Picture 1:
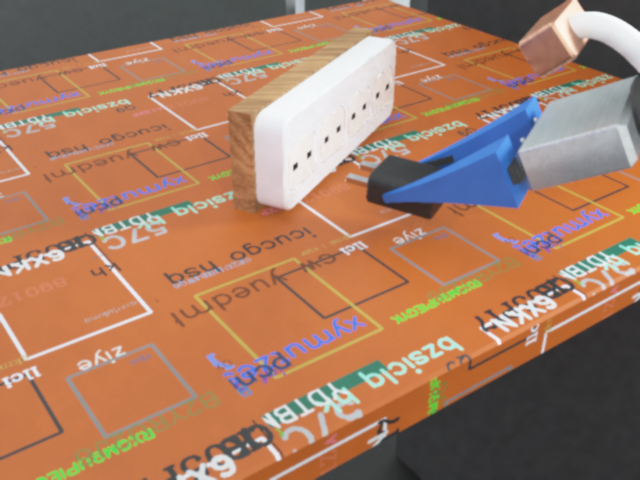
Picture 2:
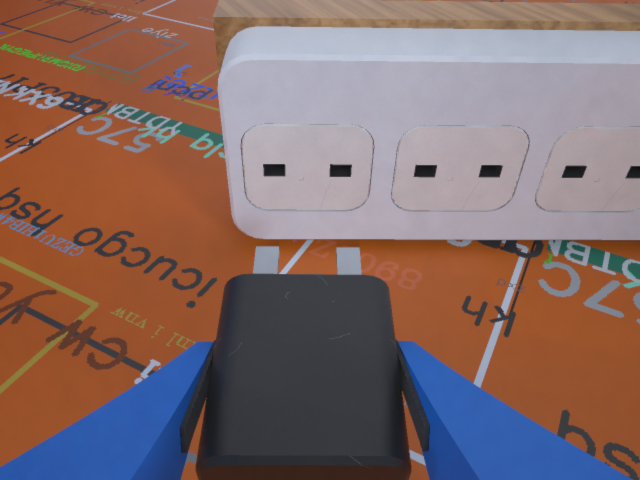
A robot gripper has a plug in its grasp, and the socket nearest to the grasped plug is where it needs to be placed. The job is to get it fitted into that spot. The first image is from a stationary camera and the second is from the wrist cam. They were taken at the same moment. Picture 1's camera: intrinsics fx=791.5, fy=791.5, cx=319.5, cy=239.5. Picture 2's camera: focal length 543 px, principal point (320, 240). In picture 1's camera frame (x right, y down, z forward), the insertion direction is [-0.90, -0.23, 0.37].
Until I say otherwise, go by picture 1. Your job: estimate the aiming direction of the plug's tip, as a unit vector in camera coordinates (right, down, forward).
[-0.89, -0.28, 0.35]
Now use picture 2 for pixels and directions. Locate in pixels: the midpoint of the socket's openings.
(307, 170)
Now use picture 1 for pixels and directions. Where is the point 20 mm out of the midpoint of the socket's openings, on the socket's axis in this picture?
(327, 165)
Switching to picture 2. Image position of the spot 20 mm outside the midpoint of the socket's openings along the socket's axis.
(307, 207)
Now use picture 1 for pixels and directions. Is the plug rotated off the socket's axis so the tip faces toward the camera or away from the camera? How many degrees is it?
toward, 1°
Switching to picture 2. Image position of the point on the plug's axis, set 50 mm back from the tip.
(304, 419)
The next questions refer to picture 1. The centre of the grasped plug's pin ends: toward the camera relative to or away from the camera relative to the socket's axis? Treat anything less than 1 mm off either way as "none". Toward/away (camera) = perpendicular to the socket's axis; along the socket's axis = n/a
none
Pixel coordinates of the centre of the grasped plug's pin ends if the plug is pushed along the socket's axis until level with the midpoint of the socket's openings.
(302, 159)
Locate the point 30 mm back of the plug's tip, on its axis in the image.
(394, 182)
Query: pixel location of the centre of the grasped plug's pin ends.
(354, 171)
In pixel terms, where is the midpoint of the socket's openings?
(302, 160)
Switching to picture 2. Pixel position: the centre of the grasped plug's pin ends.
(307, 250)
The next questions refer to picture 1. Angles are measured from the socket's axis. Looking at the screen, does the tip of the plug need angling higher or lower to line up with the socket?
Lower
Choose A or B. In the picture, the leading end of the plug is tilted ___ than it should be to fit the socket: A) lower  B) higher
B
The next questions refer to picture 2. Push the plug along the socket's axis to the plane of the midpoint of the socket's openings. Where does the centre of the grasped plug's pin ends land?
(307, 169)
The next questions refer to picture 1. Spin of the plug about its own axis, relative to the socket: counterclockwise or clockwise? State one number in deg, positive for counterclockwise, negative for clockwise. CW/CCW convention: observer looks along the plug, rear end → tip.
0
